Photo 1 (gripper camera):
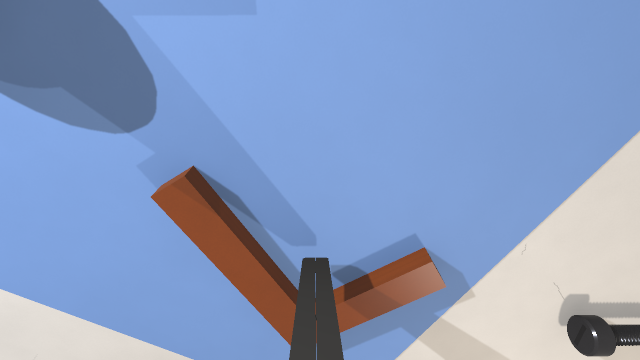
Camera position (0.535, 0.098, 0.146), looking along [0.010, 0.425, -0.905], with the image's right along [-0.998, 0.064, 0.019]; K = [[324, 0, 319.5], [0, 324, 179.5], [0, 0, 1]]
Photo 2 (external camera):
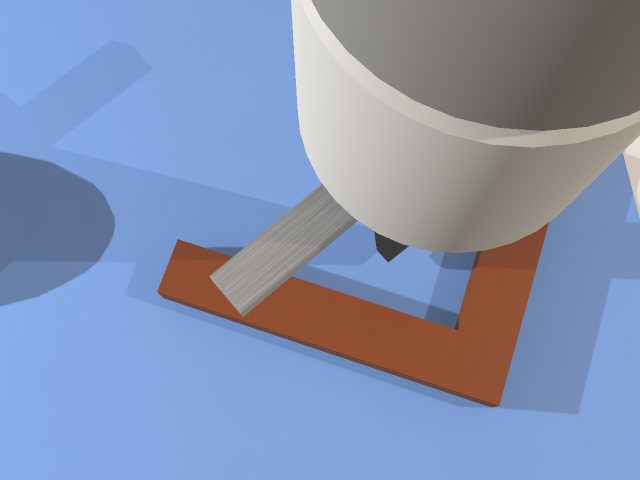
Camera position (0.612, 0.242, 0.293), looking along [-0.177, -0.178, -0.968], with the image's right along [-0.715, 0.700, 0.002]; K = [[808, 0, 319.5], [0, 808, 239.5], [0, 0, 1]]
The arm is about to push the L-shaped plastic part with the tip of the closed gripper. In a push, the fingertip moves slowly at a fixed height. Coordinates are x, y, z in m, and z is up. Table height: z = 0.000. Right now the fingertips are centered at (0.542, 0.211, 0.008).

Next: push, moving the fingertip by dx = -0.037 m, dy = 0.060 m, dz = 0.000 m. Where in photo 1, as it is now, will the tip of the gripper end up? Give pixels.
(382, 334)

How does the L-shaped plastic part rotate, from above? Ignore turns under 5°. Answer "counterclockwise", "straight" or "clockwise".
clockwise

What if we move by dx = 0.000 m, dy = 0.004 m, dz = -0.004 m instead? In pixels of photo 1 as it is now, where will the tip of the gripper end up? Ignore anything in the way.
(315, 261)
